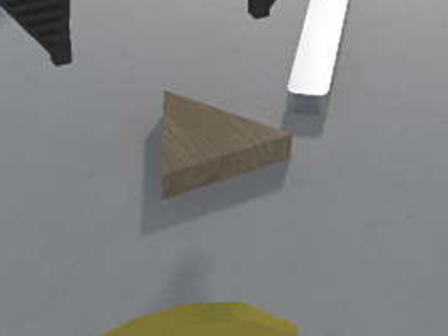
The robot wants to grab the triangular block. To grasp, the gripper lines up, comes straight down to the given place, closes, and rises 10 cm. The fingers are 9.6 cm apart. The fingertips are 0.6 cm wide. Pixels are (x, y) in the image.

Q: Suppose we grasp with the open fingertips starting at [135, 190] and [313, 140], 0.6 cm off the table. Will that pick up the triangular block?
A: Yes
